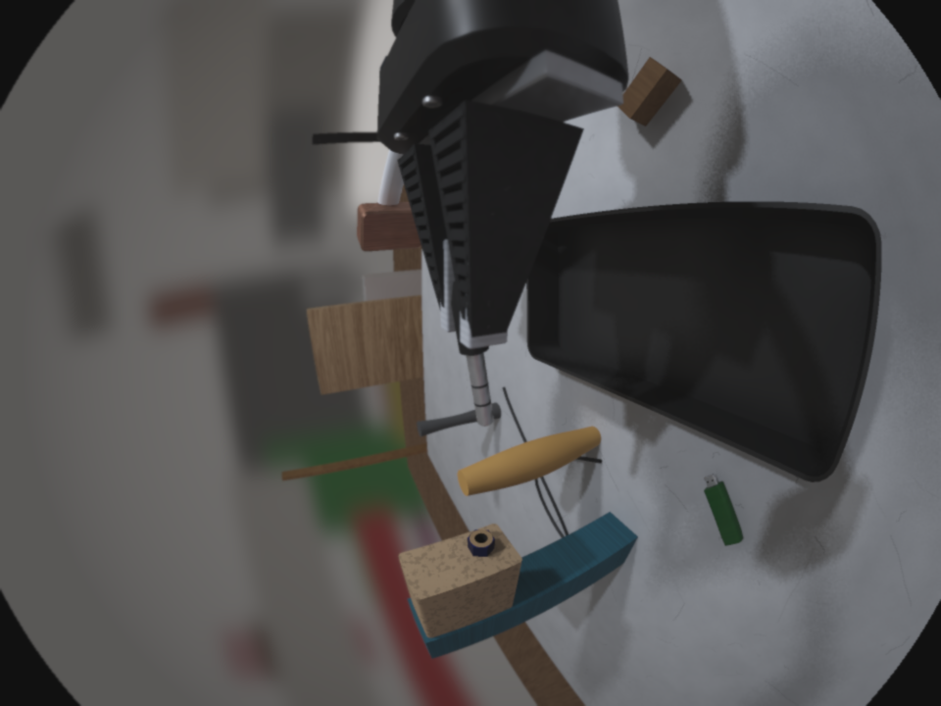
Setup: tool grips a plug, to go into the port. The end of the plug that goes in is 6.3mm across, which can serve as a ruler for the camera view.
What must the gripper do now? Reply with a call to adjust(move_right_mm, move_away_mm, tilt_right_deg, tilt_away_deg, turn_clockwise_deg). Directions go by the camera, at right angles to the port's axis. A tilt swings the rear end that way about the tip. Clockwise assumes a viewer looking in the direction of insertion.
adjust(-0.6, -0.3, 9, -1, 0)
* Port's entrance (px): (481, 538)
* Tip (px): (486, 423)
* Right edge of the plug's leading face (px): (491, 422)
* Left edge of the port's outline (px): (474, 538)
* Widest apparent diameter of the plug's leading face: 12 px
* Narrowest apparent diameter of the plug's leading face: 6 px
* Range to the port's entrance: 17.8 cm
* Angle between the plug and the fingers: 9.0 degrees
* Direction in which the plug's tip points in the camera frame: [0.15, 0.93, 0.33]
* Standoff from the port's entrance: 72.4 mm
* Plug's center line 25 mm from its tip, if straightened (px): (487, 363)
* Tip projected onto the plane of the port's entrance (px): (482, 537)
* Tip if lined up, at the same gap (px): (484, 423)
